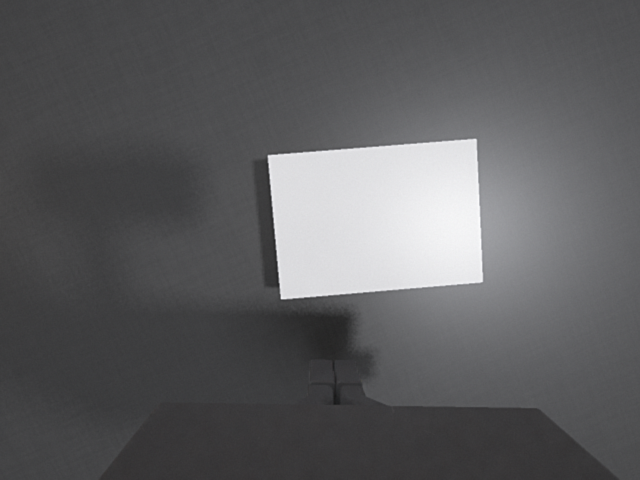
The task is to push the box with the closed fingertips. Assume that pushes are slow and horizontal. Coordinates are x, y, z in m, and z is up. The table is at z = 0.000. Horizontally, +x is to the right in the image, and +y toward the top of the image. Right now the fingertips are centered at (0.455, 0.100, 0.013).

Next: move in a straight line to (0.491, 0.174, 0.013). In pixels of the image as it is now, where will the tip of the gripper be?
(427, 192)

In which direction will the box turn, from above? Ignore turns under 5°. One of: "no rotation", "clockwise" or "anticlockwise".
anticlockwise
